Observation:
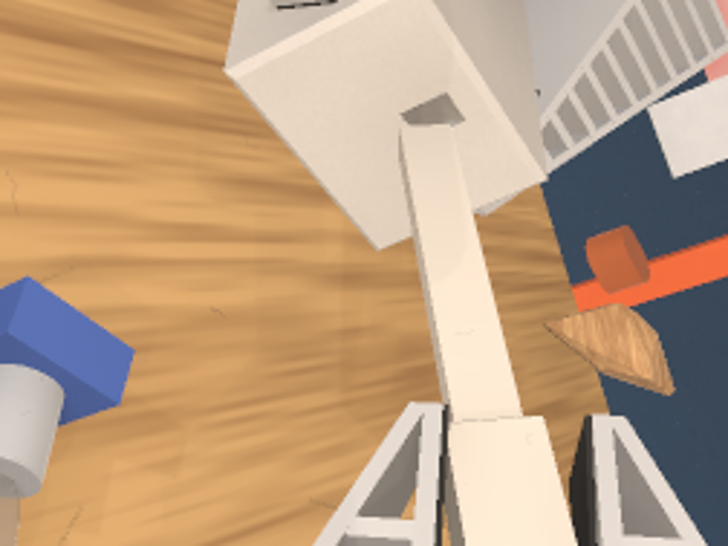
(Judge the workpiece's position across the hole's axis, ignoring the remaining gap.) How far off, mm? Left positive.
1.4 mm

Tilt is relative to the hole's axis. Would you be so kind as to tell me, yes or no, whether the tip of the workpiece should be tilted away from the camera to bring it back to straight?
No

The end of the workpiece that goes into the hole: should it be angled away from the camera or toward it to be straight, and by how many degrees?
Toward the camera, 3.4°

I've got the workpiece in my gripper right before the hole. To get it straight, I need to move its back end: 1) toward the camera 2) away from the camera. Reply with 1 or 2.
2

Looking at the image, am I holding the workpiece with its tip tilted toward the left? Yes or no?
Yes

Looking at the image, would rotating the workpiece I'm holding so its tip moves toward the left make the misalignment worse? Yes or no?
Yes

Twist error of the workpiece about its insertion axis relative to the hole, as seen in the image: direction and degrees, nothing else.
clockwise 31.2°
